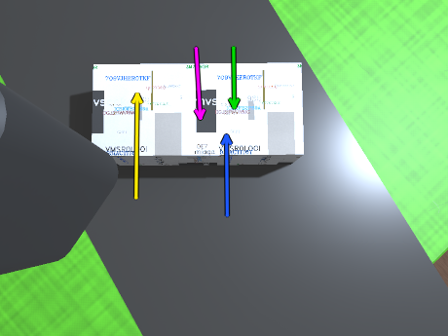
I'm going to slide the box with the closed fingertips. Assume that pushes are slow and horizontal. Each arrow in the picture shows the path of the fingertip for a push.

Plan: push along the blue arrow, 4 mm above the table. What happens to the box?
It slides, and turns counterclockwise by about 20° (seen from above).
